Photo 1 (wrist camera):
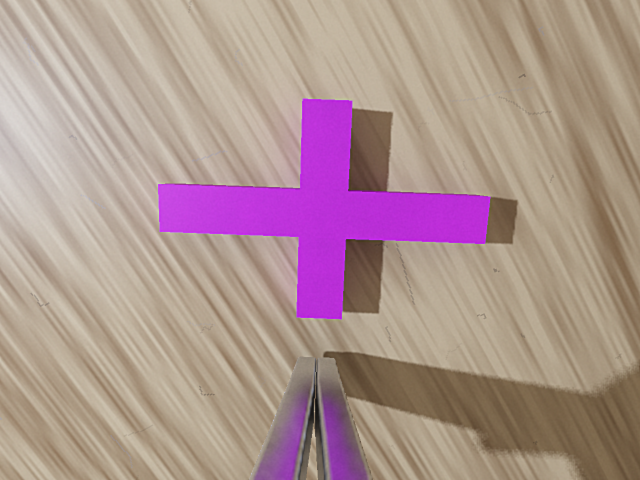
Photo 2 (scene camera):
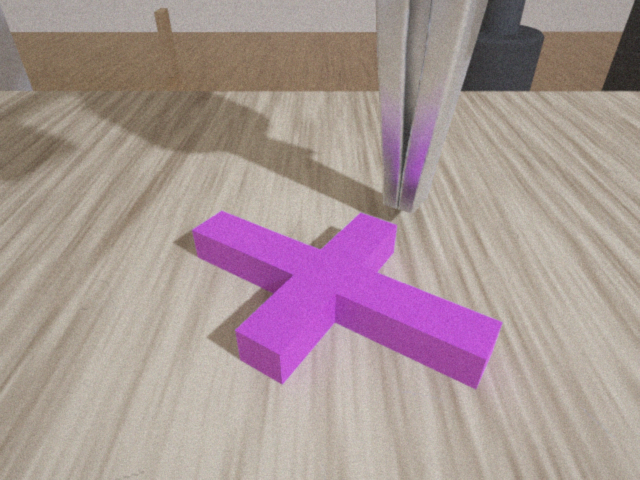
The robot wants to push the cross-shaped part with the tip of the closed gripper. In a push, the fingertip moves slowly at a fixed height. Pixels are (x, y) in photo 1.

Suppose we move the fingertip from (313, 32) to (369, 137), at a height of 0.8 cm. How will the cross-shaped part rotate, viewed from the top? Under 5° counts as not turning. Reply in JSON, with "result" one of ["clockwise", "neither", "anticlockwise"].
{"result": "clockwise"}
